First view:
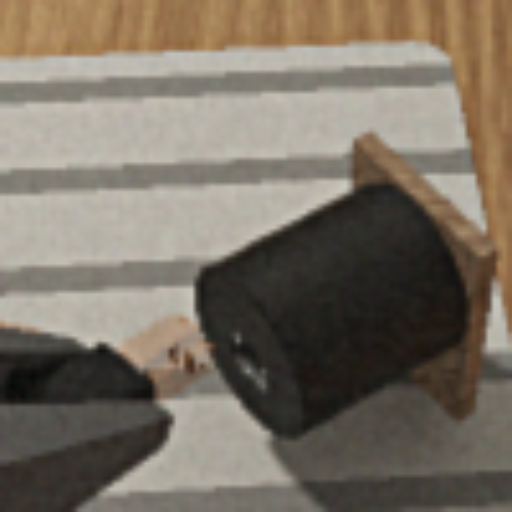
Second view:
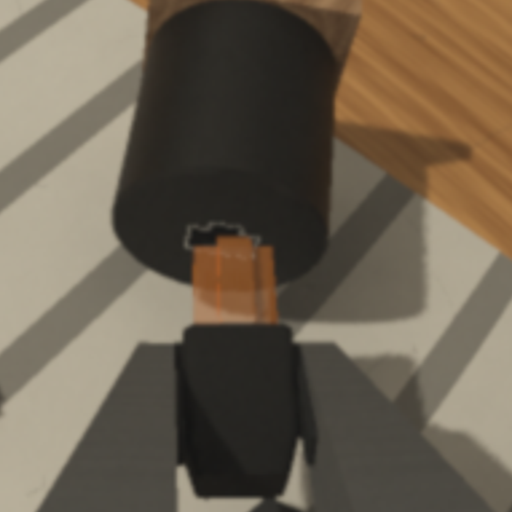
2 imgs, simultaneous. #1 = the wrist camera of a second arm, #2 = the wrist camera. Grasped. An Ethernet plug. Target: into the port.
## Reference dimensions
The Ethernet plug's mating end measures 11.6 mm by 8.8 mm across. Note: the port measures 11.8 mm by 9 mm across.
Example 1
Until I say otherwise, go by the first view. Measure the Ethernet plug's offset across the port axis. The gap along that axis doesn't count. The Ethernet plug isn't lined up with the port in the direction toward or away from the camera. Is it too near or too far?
Too near

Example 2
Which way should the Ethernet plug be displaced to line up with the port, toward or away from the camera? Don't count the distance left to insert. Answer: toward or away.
away

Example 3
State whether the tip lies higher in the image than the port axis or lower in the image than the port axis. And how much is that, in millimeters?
8.7 mm higher

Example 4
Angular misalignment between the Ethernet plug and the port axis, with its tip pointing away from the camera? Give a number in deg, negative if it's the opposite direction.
8

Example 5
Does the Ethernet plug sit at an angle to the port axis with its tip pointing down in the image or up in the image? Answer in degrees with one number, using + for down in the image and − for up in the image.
-4

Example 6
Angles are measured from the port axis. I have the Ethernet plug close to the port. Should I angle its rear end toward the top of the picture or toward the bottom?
Top
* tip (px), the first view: (192, 341)
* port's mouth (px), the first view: (248, 362)
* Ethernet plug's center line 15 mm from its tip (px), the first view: (130, 381)
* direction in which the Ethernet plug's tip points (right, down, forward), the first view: [0.71, -0.49, 0.51]
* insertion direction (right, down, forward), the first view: [0.80, -0.45, 0.39]
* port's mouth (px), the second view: (221, 242)
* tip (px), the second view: (231, 257)
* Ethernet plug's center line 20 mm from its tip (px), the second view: (237, 373)
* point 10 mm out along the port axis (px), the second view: (214, 291)
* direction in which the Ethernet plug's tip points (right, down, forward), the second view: [0.01, -0.73, 0.68]
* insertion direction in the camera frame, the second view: [0.16, -0.76, 0.63]
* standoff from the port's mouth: 13.1 mm
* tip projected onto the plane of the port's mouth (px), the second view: (240, 189)
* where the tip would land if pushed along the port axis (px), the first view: (249, 310)
